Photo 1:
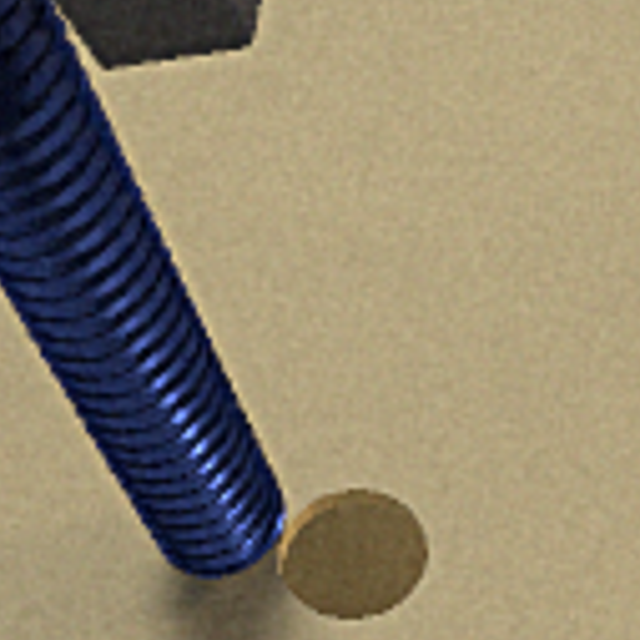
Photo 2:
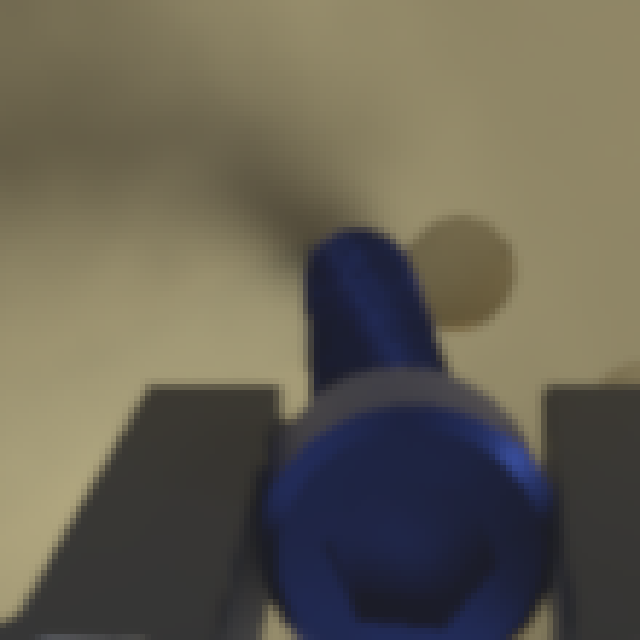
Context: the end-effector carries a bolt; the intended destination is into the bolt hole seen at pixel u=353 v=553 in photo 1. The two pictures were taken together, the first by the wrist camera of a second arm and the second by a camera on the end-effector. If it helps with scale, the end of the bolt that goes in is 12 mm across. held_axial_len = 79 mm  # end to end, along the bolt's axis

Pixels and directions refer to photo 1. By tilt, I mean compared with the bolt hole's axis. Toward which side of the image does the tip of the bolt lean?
Right
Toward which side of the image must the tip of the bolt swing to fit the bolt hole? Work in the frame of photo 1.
Left
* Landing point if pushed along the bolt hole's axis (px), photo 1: (226, 537)
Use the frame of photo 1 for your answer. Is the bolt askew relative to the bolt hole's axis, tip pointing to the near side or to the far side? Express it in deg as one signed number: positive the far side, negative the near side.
-4
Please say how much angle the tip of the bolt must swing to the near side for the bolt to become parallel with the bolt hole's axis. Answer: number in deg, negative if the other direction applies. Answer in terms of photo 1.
-4
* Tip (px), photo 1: (222, 522)
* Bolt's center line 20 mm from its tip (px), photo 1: (149, 387)
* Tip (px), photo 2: (359, 279)
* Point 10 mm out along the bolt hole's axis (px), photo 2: (481, 295)
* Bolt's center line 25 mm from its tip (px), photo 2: (370, 338)
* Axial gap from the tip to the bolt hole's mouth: 3 mm
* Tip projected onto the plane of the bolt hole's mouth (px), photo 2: (355, 274)
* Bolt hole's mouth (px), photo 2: (457, 274)
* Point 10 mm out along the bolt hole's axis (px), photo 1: (343, 492)
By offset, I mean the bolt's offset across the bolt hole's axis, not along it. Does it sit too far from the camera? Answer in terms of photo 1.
Yes.
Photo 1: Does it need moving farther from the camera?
No.
